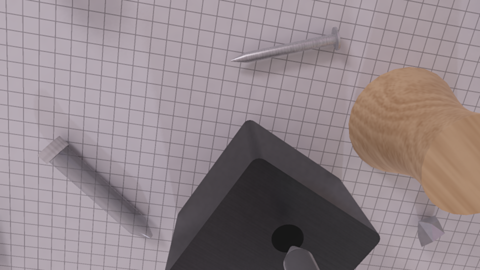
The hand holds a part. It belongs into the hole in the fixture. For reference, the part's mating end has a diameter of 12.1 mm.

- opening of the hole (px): (287, 238)
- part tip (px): (293, 249)
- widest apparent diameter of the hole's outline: 33 px
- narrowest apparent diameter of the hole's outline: 28 px
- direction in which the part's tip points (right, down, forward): [-0.07, -0.19, 0.98]
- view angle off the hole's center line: 35°
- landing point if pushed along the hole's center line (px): (288, 233)

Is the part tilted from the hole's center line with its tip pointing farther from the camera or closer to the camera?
farther

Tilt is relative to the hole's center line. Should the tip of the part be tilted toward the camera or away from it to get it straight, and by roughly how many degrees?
Toward the camera, 6°

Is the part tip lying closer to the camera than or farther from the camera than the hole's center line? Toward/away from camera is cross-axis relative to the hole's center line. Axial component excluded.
closer

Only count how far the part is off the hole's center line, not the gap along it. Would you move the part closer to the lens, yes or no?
No

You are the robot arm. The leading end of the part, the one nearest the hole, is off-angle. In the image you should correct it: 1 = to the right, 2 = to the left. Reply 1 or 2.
1

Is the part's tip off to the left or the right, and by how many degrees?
The left, 3°
